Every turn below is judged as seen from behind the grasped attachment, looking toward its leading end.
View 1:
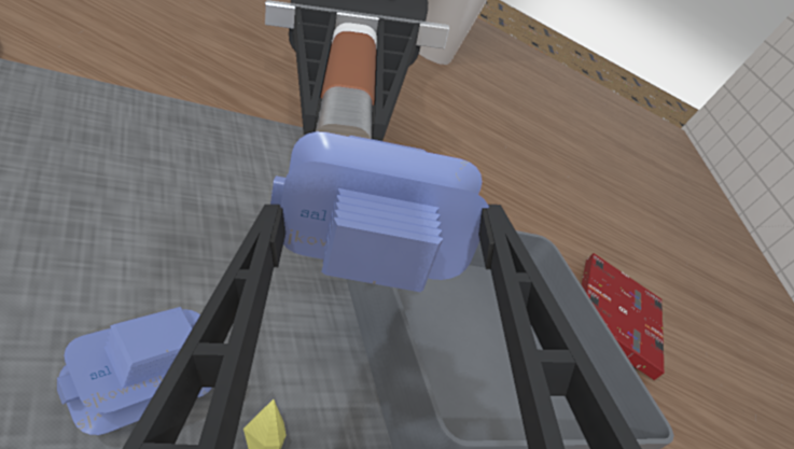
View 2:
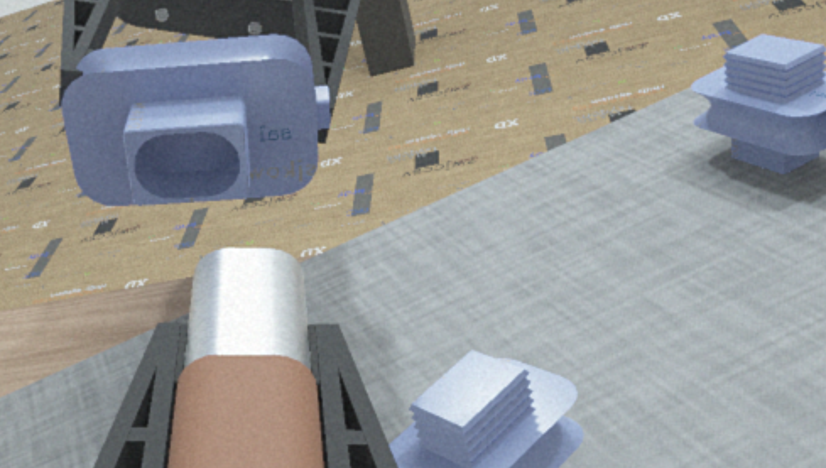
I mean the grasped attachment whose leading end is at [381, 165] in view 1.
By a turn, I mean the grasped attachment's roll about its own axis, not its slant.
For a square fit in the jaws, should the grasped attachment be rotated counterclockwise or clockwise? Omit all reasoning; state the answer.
Counterclockwise

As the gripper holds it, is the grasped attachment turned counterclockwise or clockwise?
Clockwise
